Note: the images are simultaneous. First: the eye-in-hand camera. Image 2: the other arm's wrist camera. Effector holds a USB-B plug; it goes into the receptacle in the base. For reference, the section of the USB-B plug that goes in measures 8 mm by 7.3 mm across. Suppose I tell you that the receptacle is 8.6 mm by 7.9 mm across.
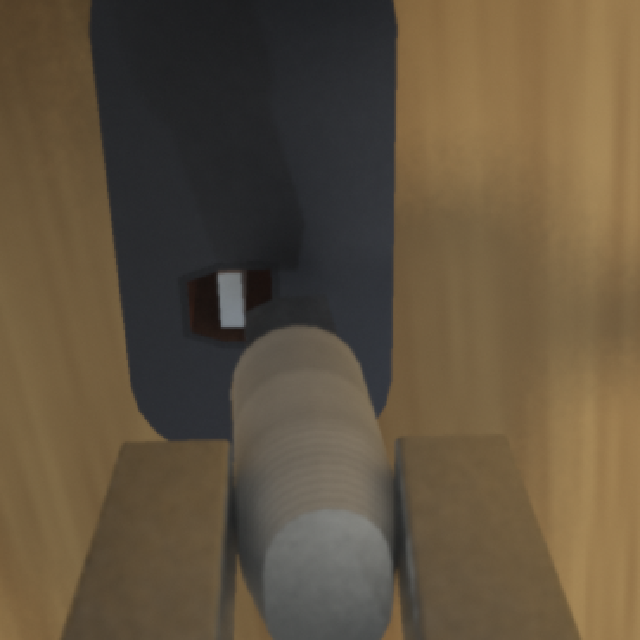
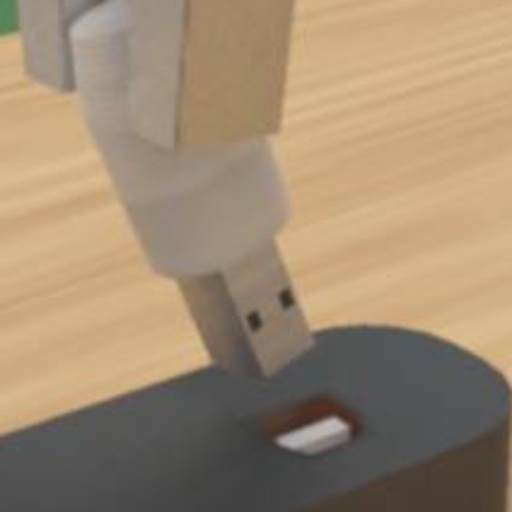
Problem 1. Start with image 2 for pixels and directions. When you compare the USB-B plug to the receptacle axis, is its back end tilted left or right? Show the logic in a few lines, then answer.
Leading end at [268, 350]
10 mm back along its center line: [230, 257]
If it were straight, that would be at [265, 246]
The difference has a component of 35.0 px left
At about 11.74 px/mm, that's 35.0 / 11.74 = 3.0 mm
Its back end leans asin(3.0 / 10) = 17° that way, so its leading end points right
Answer: Left

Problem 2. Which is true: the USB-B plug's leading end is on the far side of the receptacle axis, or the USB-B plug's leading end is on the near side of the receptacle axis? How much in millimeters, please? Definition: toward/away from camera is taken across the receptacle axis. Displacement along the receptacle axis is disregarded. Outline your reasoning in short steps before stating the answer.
Image 2: leading end at [268, 350], receptacle at [312, 425]
Image 1: leading end at [286, 338], receptacle at [230, 306]
Let g be the gap along the axis, d the offset away from image 2's camera, and s the offset to the right in image 2
s ≈ -3.7 mm
In image 2 it looks 6.7 mm out along the axis: 0.87 g + 0.5 d + 0.01 s = 6.7
In image 1 it looks 5.1 mm across the axis (right is positive): 0.88 d - 0.47 s = 5.1
Solving: g = 5.5 mm, d = 3.8 mm
Answer: 3.8 mm to the far side

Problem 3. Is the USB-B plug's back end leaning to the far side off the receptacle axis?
No
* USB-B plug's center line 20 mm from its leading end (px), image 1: [306, 461]
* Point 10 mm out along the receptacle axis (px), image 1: [224, 385]
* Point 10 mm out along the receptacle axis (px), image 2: [310, 323]
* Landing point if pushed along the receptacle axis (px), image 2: [270, 405]
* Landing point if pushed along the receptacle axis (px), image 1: [286, 297]
